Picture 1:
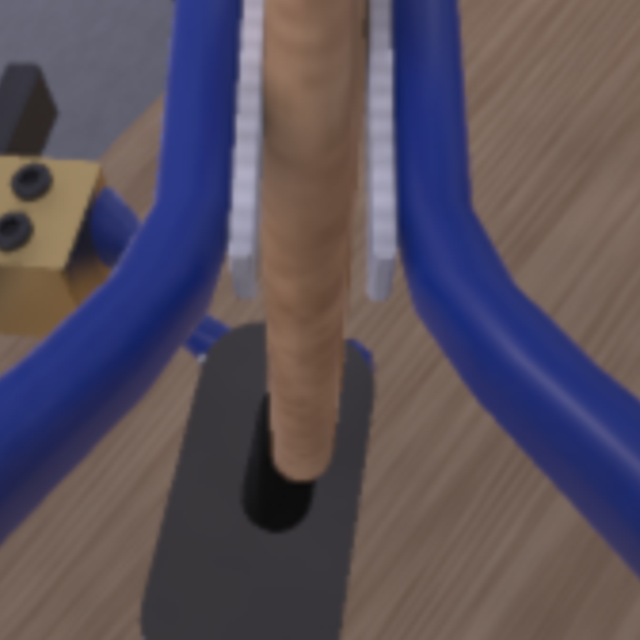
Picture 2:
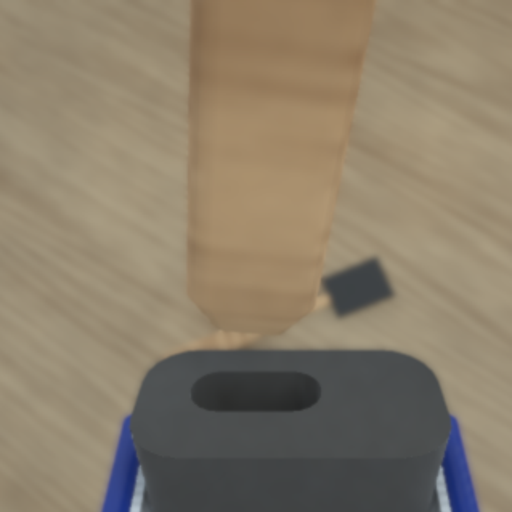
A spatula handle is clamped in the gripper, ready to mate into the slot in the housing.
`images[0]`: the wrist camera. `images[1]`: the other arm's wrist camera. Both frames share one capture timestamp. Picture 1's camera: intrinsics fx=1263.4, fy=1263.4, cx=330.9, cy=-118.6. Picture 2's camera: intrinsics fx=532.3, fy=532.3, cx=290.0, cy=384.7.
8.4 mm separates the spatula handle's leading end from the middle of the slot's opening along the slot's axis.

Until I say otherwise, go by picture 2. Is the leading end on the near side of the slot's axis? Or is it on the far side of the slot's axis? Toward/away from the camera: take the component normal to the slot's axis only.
Far side

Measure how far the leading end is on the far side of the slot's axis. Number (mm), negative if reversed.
+2.3
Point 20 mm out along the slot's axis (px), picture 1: [289, 362]
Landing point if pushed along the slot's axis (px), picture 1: [306, 451]
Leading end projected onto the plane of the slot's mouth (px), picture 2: [252, 379]
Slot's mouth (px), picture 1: [284, 453]

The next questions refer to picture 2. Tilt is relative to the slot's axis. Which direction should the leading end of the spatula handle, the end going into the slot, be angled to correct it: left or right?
right

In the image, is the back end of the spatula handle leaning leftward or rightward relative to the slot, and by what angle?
Rightward, 8°

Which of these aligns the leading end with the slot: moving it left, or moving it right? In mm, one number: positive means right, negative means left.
+0.4
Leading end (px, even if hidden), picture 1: [308, 415]
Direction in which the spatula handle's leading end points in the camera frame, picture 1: [-0.02, 0.65, 0.76]
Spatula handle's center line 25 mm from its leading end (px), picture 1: [310, 323]
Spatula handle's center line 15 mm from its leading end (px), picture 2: [261, 203]

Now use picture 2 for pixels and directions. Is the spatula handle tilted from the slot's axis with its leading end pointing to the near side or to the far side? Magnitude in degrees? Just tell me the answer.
Far side, 1°

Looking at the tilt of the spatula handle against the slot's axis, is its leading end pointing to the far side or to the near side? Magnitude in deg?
Far side, 1°
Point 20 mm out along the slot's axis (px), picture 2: [247, 243]
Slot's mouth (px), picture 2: [256, 390]
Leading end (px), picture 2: [248, 325]

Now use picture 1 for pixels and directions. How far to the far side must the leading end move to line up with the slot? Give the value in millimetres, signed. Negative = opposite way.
-0.3
